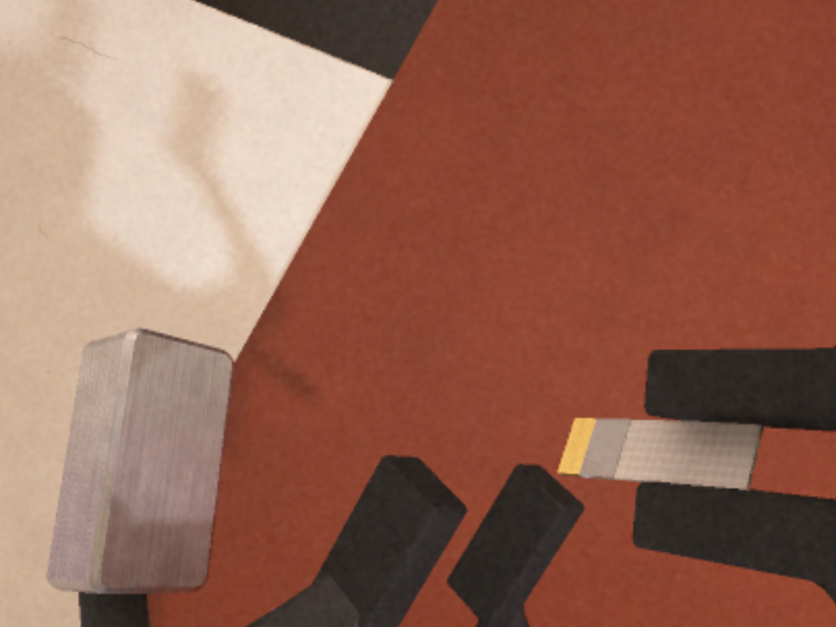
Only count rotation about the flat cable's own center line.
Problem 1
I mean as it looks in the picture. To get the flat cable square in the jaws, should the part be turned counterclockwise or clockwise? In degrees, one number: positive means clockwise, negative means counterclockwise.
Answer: -20

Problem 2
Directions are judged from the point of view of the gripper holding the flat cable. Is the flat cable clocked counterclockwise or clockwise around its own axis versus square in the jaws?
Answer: Clockwise

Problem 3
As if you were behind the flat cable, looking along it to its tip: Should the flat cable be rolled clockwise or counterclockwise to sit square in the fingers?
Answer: Counterclockwise
